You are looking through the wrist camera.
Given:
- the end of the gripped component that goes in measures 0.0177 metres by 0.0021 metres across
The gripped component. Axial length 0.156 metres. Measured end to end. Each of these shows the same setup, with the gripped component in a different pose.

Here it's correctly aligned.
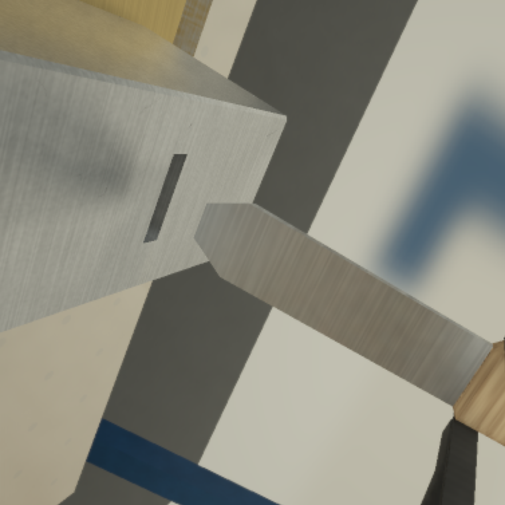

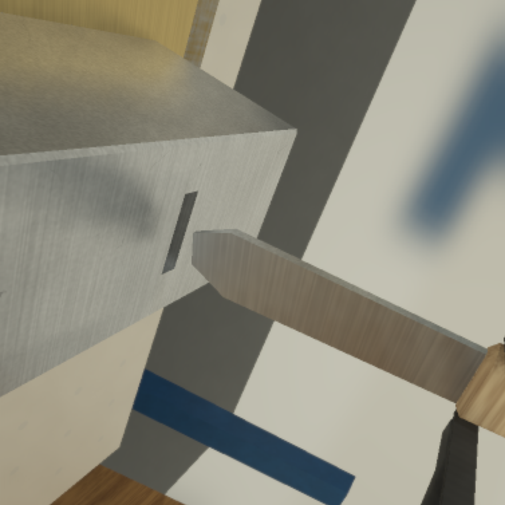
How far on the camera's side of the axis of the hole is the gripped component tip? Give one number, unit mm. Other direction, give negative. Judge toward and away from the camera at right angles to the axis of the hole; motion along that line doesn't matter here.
2
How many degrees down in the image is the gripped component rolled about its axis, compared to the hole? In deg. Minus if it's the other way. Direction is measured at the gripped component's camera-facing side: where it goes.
13
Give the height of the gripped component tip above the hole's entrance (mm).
5 mm
